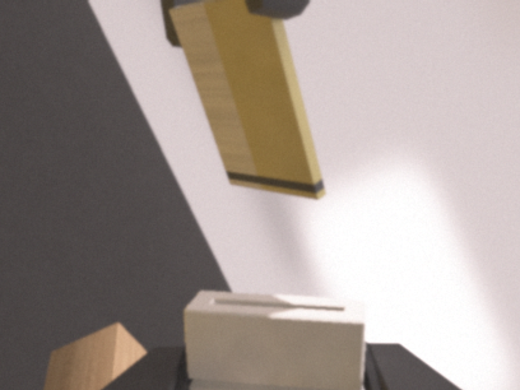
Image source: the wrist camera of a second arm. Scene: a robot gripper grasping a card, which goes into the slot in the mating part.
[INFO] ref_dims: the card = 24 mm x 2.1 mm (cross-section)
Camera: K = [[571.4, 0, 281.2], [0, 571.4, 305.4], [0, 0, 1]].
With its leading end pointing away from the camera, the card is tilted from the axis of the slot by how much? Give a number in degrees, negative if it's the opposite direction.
13
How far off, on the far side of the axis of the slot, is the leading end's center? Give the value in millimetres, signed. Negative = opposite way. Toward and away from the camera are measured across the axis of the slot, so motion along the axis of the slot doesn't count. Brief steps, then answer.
Leading end at (274, 189), slot at (277, 304)
Gap along the axis ≈ 19.7 mm
Pushed straight in, it lands at (274, 291)
Its miss has a component of 13.2 px away from the camera
Scale that way ≈ 1.86 px/mm
Offset = 13.2 / 1.86 = 7.1 mm
=> 7.1
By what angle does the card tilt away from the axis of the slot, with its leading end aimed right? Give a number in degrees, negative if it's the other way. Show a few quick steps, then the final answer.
Leading end at (274, 189)
30 mm back along its center line: (221, 13)
If it were straight, that would be at (274, 5)
The difference has a component of 51.7 px left
At about 6.32 px/mm, that's 51.7 / 6.32 = 8.2 mm
Its rear end leans asin(8.2 / 30) = 16° that way, so its leading end points right
=> 16
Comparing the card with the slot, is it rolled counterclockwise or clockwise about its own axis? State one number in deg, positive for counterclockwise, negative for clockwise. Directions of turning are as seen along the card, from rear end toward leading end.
-39
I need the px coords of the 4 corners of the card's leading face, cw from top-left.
(230, 185), (238, 180), (326, 195), (318, 201)
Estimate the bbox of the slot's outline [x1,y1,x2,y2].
[210, 298, 344, 311]
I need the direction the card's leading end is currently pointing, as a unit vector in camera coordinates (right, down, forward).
[0.27, 0.79, 0.55]
